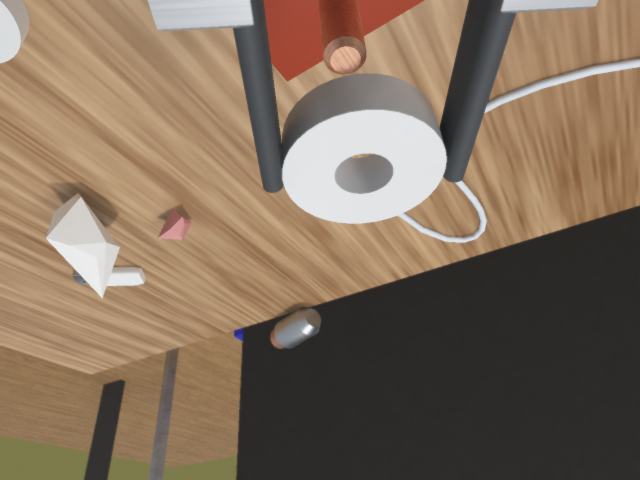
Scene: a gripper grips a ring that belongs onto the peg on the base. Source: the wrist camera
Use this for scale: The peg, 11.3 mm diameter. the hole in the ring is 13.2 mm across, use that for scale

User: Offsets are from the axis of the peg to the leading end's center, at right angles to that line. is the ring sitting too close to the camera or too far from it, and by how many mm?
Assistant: too far from the camera, 4 mm
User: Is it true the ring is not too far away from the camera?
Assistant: No
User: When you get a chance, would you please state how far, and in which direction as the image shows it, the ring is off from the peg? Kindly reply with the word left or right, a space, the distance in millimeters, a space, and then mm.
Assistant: right 1 mm
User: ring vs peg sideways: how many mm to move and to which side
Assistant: 1 mm, left
